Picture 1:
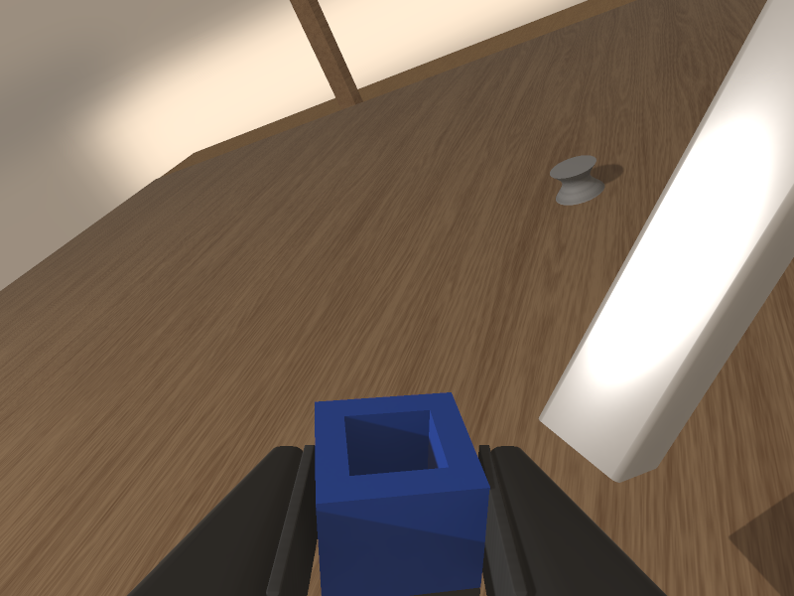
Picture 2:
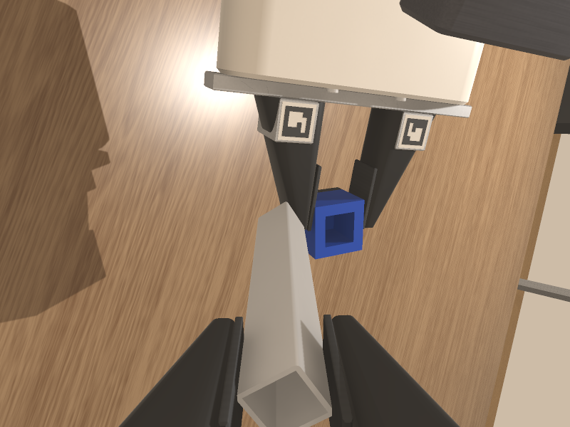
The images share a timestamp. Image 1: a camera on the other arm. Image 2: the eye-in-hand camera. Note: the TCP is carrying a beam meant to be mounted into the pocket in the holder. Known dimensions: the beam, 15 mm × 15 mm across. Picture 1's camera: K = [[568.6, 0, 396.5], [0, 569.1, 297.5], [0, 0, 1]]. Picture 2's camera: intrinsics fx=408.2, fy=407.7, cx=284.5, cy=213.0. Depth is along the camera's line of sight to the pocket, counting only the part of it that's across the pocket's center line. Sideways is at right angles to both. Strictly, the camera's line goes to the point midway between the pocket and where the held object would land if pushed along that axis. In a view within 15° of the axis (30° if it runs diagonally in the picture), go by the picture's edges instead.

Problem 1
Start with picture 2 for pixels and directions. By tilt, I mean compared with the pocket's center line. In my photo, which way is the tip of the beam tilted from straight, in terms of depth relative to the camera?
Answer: Away from the camera
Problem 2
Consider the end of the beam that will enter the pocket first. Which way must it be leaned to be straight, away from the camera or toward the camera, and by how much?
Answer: Toward the camera, 16°
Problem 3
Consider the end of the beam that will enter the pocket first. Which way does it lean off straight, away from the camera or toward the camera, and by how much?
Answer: Away from the camera, 16°
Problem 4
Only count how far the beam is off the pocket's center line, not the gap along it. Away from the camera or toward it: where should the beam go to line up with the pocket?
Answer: Away from it
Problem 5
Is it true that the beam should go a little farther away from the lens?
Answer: Yes
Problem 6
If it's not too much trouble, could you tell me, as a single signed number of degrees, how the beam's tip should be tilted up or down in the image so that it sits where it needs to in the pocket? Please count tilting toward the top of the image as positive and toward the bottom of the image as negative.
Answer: -15°
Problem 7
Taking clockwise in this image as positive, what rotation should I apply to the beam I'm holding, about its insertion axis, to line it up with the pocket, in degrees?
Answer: +31°
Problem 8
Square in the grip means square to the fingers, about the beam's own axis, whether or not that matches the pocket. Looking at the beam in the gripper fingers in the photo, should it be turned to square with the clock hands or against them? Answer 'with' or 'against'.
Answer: with
